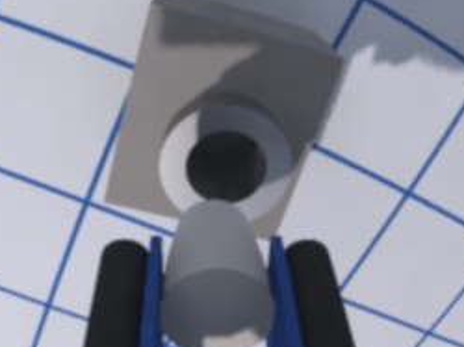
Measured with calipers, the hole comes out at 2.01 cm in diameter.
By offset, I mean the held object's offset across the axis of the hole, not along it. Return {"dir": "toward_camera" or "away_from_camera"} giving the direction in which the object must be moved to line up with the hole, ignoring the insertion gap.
{"dir": "toward_camera"}

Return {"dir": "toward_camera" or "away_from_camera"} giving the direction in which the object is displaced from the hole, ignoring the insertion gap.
{"dir": "away_from_camera"}

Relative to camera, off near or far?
Far

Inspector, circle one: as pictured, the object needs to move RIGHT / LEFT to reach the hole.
Right

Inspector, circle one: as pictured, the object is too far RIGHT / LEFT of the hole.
Left
